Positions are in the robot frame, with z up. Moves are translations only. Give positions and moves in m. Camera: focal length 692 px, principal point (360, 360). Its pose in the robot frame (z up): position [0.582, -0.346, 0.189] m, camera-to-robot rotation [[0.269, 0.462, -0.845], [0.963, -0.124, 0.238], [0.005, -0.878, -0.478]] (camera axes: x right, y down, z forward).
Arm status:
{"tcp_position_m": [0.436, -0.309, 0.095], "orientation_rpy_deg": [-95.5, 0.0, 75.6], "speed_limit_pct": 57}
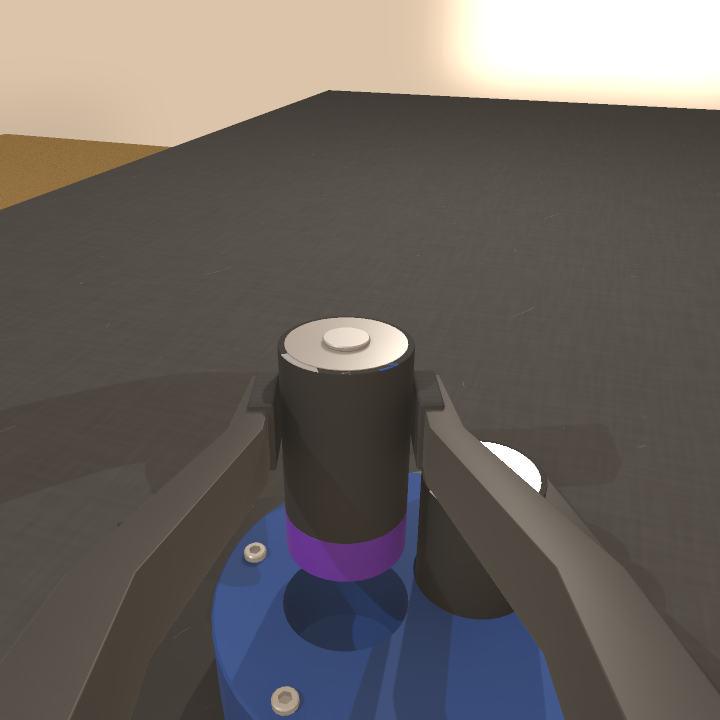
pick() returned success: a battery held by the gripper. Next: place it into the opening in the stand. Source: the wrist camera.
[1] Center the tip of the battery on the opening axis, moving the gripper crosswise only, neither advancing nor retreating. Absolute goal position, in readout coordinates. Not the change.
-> [0.445, -0.312, 0.095]

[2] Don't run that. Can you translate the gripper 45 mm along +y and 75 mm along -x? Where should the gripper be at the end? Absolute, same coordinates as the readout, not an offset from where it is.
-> [0.361, -0.264, 0.095]
